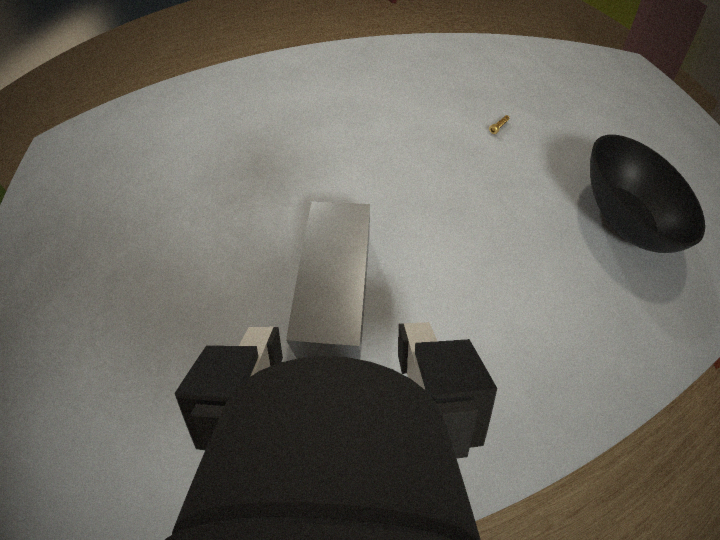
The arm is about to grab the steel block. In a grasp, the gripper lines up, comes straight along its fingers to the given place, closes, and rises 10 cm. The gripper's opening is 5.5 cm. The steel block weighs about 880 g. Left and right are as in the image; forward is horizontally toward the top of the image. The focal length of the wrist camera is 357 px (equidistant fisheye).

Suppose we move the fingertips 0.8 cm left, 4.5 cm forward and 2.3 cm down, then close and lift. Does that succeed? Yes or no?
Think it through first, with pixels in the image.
Open fingertips: [283, 283] and [377, 280]
Their height above the table: 1.8 cm
Way in: clear.
The fingers overlap it by 3.6 cm from their tips.
Width at the pads: 3.8 cm
Once gripped, the pads press on it about 5° from head-on.
Weight: about 880 g
Center of mass: [334, 280]
The pads can hold that.
Answer: Yes

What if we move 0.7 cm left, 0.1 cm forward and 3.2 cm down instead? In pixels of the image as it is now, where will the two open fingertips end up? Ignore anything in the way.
[280, 359] and [380, 357]

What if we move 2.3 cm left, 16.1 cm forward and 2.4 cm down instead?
[284, 154] and [354, 151]
